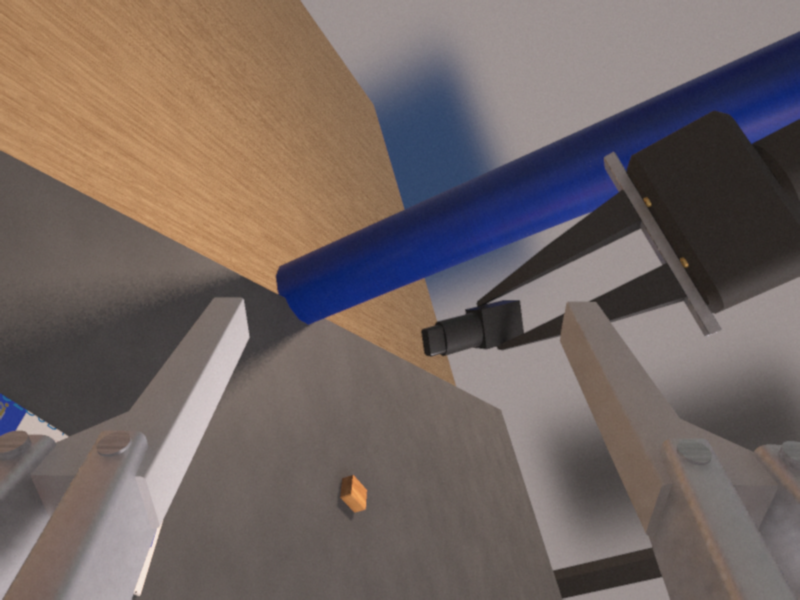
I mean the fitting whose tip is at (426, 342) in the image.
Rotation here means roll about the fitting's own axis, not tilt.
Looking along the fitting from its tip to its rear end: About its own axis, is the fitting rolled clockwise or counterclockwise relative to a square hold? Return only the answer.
clockwise
